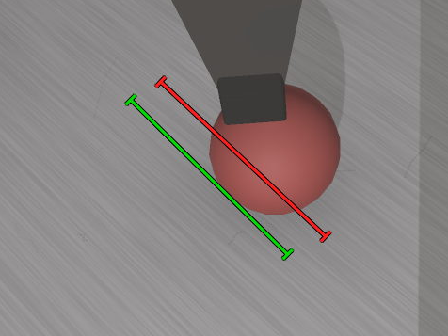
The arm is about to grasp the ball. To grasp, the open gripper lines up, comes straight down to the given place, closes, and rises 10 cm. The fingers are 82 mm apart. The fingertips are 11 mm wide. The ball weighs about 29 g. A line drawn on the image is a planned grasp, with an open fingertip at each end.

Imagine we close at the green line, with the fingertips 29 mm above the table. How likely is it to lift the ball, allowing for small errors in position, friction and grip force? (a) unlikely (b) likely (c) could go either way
a
